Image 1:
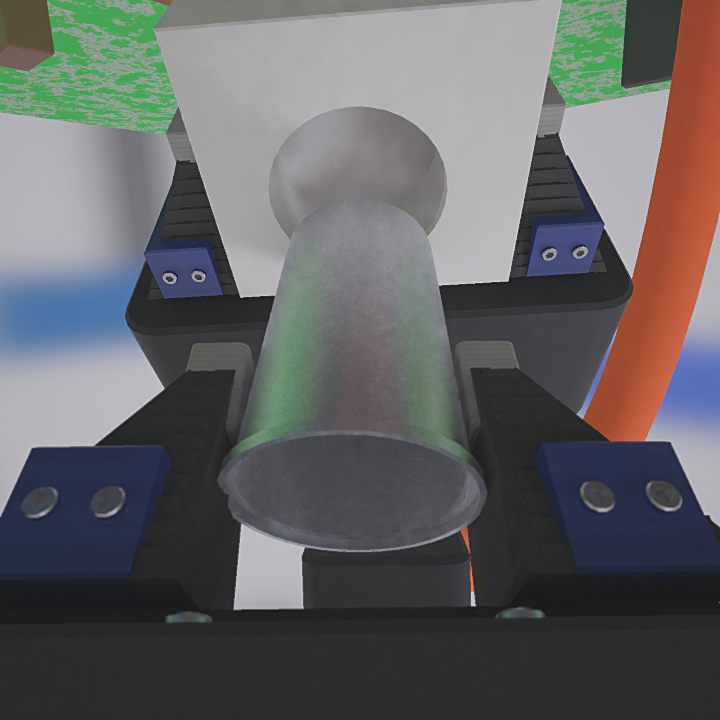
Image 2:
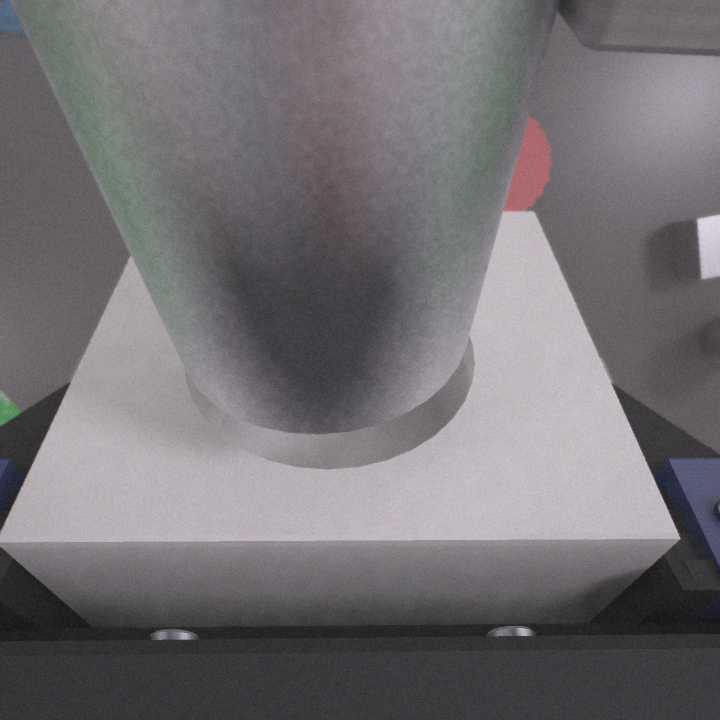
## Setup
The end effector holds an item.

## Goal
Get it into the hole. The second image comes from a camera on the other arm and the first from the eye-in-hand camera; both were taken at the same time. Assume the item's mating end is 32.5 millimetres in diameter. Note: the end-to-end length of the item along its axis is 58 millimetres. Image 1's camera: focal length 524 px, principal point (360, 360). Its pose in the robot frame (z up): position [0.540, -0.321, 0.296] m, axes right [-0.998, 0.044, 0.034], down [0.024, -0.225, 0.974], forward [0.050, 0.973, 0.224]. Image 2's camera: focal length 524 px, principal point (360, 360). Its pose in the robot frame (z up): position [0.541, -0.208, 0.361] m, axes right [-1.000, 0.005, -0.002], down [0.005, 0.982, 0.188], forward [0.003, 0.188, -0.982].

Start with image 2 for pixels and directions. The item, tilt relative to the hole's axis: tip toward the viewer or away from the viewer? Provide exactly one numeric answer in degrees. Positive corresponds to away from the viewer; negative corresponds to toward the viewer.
+0.1
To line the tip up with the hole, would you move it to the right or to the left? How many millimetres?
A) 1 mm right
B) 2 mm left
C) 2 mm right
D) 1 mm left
A
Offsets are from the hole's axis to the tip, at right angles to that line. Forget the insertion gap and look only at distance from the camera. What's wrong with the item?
Too close to the camera.
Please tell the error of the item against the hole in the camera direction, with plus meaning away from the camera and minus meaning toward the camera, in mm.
-8 mm
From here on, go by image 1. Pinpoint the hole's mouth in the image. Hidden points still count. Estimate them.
(358, 196)
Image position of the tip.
(359, 262)
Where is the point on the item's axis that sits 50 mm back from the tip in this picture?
(353, 457)
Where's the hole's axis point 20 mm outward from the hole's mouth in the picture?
(359, 250)
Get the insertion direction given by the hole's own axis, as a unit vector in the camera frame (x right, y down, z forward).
[-0.01, -0.76, 0.65]
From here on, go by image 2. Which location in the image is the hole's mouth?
(331, 344)
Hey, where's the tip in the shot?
(324, 315)
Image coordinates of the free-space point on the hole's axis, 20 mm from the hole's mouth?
(328, 222)
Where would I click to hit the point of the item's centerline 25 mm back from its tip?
(304, 81)
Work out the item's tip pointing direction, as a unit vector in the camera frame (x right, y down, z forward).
[0.01, 0.68, 0.74]
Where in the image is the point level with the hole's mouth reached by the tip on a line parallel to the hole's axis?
(327, 389)
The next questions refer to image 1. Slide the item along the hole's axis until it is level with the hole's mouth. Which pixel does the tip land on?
(359, 227)
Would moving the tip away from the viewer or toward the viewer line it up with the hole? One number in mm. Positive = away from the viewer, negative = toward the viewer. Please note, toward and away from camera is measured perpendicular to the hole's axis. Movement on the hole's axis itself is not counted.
-8
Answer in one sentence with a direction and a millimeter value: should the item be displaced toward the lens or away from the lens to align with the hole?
It should be displaced 8 mm toward the lens.
